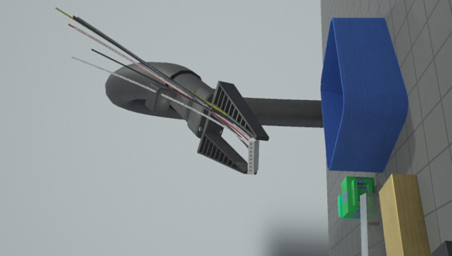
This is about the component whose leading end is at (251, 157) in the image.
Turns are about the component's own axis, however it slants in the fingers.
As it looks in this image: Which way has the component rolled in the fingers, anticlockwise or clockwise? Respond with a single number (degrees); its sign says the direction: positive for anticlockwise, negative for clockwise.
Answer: 17

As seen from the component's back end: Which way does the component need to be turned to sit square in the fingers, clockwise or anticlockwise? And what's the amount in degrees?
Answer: Anticlockwise, 17°

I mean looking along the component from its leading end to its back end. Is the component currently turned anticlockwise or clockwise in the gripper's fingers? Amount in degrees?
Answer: Anticlockwise, 17°
